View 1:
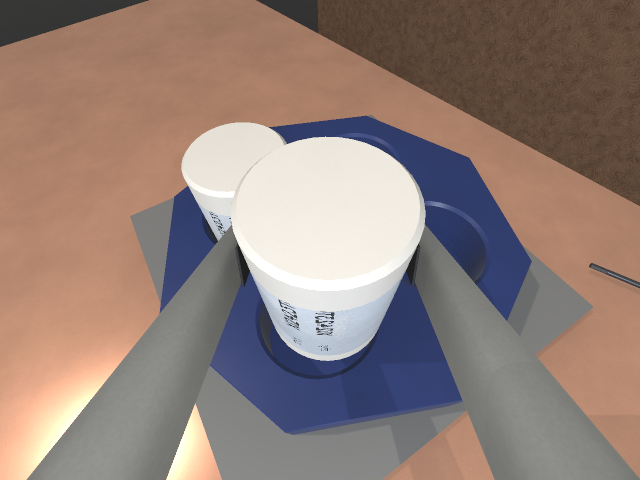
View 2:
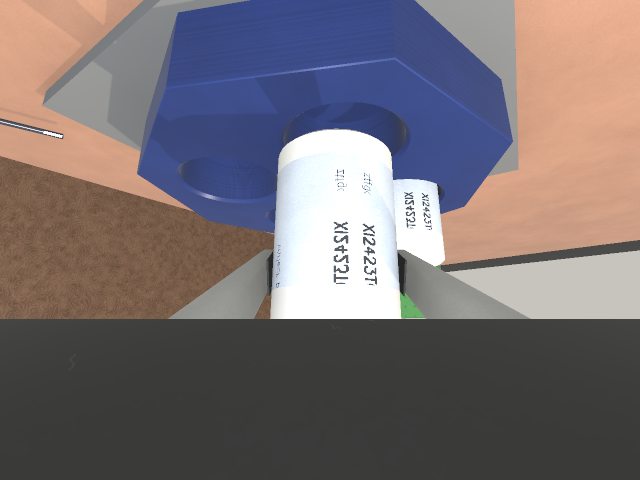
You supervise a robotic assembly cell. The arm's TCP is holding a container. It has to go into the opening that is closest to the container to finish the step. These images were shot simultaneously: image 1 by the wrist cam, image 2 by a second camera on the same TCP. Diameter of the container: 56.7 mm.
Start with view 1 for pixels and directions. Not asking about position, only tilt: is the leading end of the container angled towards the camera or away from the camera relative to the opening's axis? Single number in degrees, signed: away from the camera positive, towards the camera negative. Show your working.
If it were straight, the container would be seen about 22° from end-on
It's seen about 21° from end-on
Its tail end leans 22 - 21 = 1° towards the camera, so its leading end points away from the camera
Answer: 1
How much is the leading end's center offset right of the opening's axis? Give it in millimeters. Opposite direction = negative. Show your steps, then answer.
Leading end at (326, 303), opening at (317, 312)
Gap along the axis ≈ 6.8 mm
Pushed straight in, it lands at (326, 308)
Its miss has a component of 9.2 px right
Scale that way ≈ 1.88 px/mm
Offset = 9.2 / 1.88 = 4.9 mm
Answer: 4.9
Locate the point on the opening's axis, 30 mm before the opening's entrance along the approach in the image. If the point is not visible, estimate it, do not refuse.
(315, 288)
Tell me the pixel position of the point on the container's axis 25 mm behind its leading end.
(326, 283)
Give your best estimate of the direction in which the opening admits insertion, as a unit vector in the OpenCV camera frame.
[0.02, 0.55, 0.84]
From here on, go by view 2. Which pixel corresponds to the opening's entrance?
(344, 146)
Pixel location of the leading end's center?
(334, 160)
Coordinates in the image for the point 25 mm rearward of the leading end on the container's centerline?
(334, 206)
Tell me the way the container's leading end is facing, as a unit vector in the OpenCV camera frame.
[0.01, -0.96, 0.28]
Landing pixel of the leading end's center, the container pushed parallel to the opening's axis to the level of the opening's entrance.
(334, 148)
